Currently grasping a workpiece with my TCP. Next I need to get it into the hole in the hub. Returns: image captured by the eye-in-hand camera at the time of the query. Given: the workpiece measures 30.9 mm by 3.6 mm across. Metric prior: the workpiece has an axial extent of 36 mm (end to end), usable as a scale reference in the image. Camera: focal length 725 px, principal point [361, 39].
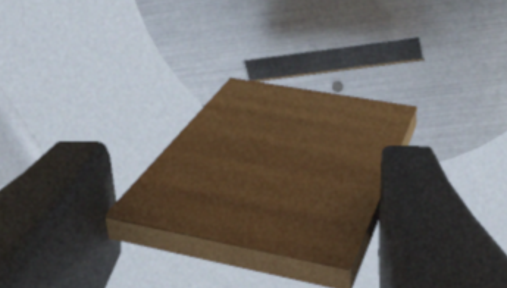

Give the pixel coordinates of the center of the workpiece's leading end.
[321, 100]
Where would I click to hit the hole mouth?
[331, 60]
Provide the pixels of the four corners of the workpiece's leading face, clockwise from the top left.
[230, 76], [417, 105], [416, 125], [232, 95]
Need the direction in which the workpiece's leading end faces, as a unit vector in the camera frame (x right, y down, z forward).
[0.27, -0.42, 0.87]
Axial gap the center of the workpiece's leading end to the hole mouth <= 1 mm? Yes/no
No
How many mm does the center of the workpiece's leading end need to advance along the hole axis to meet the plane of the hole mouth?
12.3 mm
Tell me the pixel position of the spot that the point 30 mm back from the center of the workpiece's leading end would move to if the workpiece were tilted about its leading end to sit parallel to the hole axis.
[278, 220]
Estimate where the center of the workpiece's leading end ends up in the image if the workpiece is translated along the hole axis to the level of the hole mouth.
[333, 66]
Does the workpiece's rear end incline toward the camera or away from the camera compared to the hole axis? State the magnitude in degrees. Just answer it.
Away, 4.3 degrees
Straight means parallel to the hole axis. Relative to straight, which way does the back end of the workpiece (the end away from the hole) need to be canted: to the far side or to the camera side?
Camera side
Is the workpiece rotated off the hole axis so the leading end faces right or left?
Right
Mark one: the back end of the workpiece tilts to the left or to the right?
left
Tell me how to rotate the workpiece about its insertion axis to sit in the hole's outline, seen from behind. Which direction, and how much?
Counterclockwise, 12.5 degrees
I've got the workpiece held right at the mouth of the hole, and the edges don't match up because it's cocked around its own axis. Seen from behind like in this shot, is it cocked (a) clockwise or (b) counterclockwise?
a
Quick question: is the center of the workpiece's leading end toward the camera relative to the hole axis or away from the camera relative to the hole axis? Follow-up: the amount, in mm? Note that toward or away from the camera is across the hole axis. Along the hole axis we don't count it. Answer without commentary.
Away, 0.9 mm
